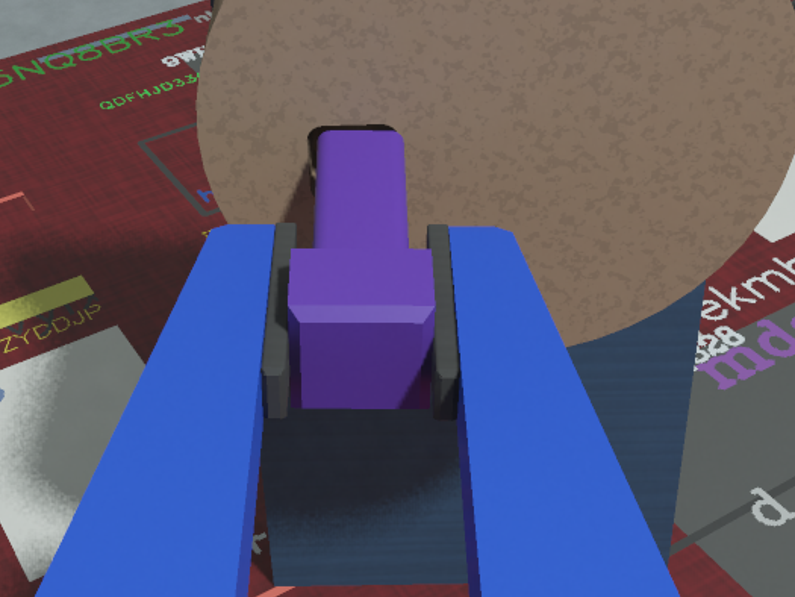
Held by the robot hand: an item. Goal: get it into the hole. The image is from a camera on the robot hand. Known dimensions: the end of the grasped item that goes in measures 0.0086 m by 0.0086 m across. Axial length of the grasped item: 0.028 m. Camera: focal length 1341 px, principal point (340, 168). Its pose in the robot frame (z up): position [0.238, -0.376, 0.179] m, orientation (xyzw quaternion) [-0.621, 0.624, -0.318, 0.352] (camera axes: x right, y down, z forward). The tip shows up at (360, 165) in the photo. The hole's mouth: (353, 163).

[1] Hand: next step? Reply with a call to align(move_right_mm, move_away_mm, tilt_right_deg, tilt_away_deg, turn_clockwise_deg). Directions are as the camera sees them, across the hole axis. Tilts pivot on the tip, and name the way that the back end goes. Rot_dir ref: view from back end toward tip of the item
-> align(-0.7, 0.0, 0, -3, -3)
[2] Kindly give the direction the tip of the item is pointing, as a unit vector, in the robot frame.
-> [1.00, 0.01, 0.06]
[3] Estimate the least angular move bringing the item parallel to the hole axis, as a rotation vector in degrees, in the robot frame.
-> [0, 3, 0]
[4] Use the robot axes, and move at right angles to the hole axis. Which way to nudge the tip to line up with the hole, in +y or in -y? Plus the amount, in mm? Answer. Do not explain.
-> +y, 1 mm
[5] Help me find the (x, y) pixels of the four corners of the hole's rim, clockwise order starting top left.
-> (305, 126), (398, 123), (400, 199), (311, 202)
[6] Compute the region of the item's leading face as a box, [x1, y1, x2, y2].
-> [317, 130, 404, 199]
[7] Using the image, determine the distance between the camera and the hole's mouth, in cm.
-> 13.6 cm
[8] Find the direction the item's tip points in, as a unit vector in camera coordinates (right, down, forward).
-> [0.01, -0.60, 0.80]
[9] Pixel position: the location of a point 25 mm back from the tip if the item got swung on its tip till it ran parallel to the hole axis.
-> (358, 327)
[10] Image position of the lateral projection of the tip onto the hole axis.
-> (353, 166)
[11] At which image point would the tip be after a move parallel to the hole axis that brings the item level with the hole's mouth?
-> (360, 163)
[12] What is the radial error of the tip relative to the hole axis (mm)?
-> 1 mm
